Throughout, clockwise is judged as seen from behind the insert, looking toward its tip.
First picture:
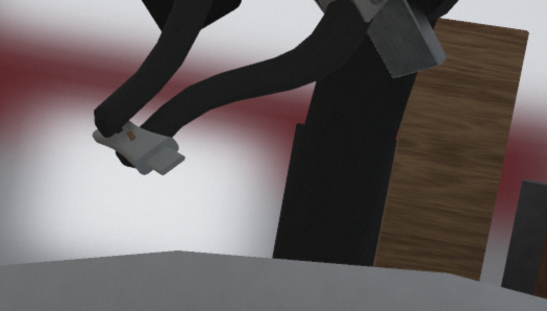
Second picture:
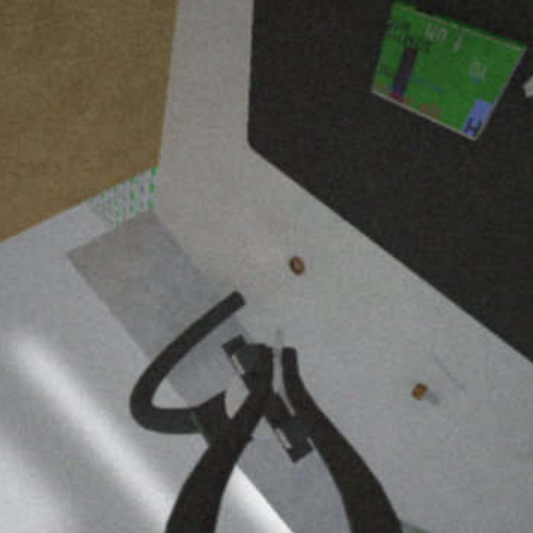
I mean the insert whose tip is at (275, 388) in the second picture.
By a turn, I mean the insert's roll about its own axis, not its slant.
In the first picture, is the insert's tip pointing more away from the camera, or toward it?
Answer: toward
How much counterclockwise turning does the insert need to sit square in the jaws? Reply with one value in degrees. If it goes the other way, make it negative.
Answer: 0
